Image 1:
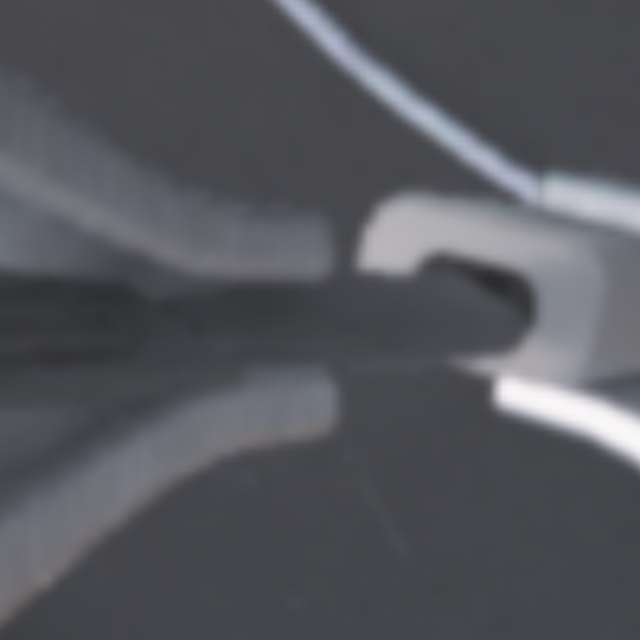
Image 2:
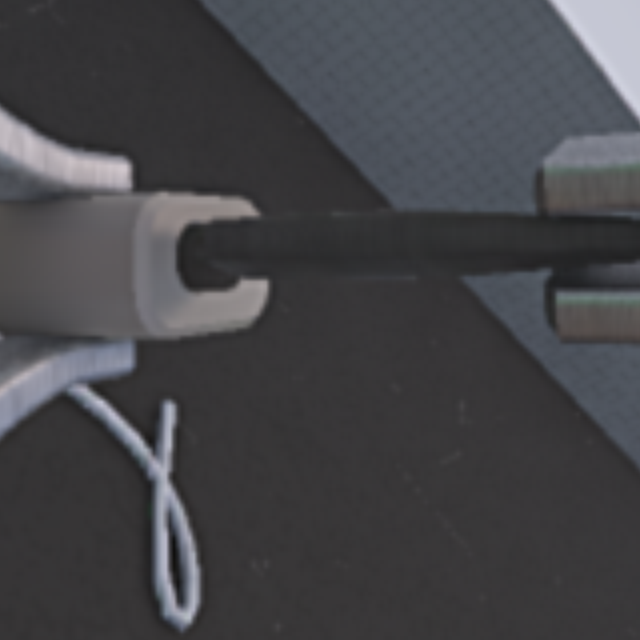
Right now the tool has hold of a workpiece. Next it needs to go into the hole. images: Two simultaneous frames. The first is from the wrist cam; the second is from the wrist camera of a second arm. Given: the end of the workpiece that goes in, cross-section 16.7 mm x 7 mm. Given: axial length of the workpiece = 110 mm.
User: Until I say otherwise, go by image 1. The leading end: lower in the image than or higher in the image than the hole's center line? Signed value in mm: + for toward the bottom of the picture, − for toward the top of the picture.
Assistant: 2
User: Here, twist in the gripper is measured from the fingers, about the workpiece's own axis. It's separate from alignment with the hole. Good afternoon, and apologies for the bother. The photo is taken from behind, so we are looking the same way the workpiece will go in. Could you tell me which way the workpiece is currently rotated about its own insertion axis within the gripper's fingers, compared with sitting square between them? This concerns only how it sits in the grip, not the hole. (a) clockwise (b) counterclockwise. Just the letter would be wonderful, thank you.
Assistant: a
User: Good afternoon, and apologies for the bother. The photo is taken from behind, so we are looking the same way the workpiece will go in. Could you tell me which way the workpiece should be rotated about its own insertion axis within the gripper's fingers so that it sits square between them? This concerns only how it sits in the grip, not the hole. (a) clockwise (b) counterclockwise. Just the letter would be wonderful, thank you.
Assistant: b
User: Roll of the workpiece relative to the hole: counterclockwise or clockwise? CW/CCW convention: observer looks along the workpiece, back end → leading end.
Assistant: clockwise
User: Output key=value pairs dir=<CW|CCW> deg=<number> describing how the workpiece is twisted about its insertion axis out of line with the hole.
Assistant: dir=CW deg=15.6
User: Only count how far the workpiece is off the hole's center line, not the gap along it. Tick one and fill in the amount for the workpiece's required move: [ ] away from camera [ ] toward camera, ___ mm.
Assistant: Away from camera, 4 mm
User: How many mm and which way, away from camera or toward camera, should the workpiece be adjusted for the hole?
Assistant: 4 mm away from the camera.
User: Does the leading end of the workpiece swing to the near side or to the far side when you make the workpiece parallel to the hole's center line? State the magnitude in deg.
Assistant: 0.0°
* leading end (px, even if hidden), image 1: [488, 312]
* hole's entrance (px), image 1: [471, 298]
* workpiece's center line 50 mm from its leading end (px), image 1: [296, 322]
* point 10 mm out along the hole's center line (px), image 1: [439, 299]
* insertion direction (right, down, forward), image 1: [0.41, 0.01, 0.91]
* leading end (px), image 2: [210, 250]
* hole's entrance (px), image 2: [212, 256]
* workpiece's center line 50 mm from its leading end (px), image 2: [531, 242]
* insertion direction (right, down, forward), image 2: [-0.86, 0.03, 0.51]
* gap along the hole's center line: 2 mm
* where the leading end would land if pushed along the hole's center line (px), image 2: [198, 250]
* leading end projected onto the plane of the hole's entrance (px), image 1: [495, 312]
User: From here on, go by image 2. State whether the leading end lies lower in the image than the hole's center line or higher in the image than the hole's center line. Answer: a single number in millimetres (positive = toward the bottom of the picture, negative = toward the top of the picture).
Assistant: -1
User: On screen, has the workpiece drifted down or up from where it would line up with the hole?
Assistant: Up
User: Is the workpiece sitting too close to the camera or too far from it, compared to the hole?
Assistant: Too close
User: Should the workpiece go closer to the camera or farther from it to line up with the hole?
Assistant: Farther
